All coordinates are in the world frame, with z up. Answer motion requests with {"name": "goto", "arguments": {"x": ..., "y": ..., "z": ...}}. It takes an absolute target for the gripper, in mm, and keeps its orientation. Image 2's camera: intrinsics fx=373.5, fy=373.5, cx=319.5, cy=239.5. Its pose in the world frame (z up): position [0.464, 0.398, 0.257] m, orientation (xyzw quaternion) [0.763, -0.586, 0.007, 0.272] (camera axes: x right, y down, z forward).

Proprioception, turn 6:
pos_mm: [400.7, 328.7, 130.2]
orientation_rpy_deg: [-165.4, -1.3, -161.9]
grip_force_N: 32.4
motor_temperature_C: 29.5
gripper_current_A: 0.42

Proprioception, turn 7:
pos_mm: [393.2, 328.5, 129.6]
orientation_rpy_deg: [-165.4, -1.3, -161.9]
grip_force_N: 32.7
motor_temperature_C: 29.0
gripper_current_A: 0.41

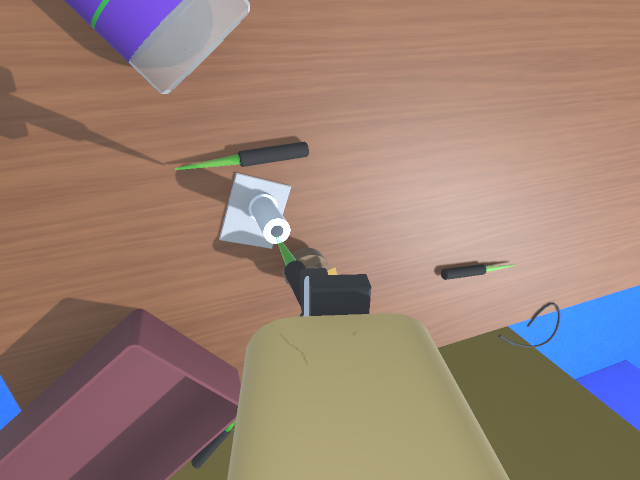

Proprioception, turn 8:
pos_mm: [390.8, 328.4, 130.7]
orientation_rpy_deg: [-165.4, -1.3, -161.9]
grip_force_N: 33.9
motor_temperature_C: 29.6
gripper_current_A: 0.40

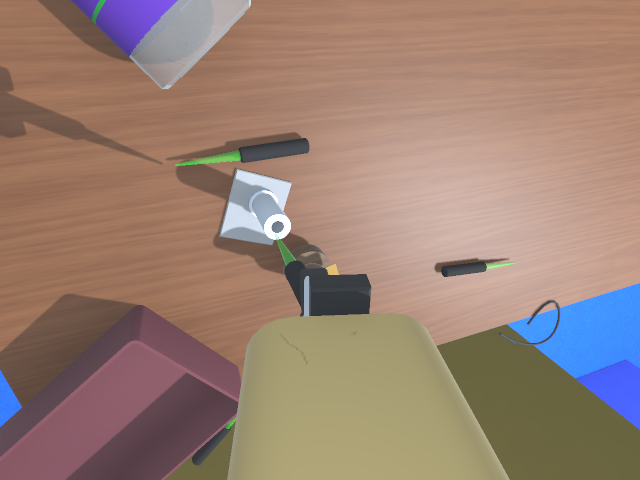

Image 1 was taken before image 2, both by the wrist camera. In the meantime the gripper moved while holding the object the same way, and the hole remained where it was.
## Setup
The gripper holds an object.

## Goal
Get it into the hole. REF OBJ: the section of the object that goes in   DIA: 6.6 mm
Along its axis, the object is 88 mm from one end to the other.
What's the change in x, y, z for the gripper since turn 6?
[-9.9, -0.3, 0.5]
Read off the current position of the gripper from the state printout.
[390.8, 328.4, 130.7]
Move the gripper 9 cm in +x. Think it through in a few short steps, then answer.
Now at [390.8, 328.4, 130.7]
Move by [90.0, 0.0, 0.0]
x: 390.8 + 90.0 = 480.8
y: 328.4 + 0.0 = 328.4
z: 130.7 + 0.0 = 130.7
Answer: {"name": "goto", "arguments": {"x": 480.8, "y": 328.4, "z": 130.7}}
